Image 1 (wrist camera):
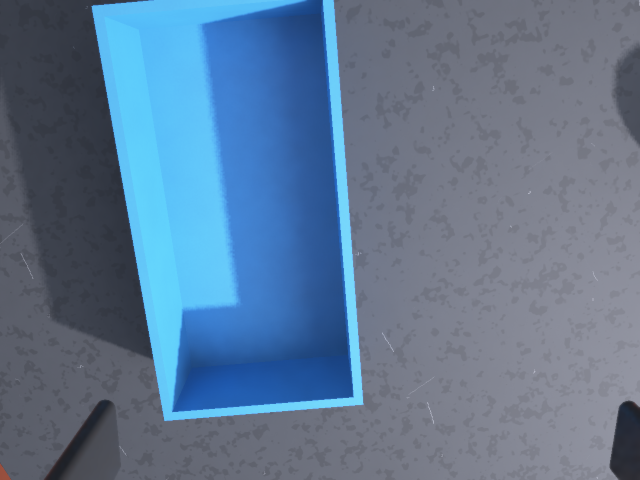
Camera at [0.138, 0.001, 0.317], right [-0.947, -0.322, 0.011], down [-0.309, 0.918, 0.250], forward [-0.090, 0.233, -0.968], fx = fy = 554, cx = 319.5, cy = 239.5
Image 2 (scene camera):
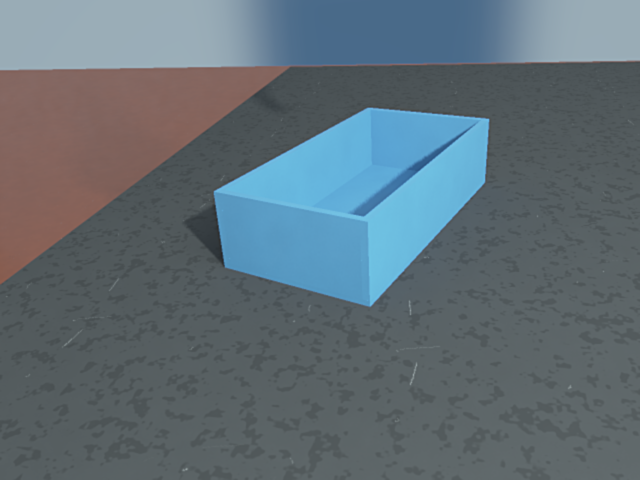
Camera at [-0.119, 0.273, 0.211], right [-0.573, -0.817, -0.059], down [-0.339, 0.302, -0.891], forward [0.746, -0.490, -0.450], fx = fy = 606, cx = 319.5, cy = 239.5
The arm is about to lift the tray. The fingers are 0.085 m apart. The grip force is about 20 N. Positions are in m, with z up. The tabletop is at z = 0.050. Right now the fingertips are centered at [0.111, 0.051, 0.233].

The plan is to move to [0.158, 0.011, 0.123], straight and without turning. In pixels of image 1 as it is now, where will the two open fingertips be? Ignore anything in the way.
[122, 105] and [372, 108]

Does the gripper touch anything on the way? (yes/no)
no
